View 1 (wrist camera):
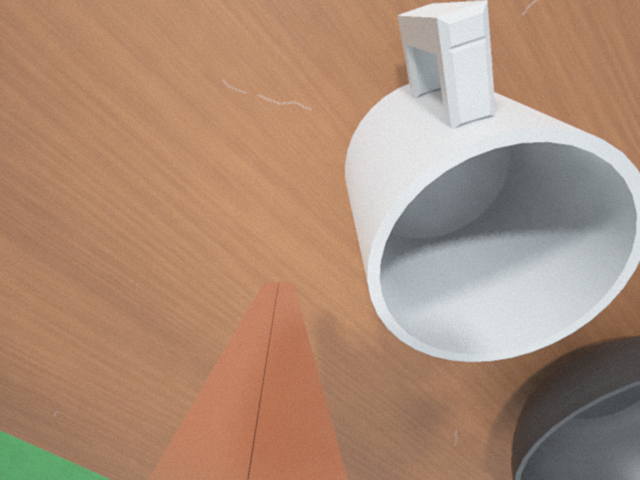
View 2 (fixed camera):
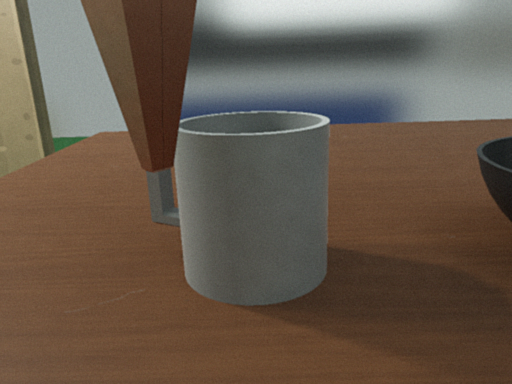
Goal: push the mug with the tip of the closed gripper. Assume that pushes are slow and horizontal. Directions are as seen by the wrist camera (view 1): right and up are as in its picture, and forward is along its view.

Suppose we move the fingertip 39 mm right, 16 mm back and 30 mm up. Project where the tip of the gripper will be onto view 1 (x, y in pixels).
(409, 192)

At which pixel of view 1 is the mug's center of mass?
(450, 184)

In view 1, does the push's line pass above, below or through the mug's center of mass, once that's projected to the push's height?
Above it

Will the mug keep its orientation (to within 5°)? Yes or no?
No
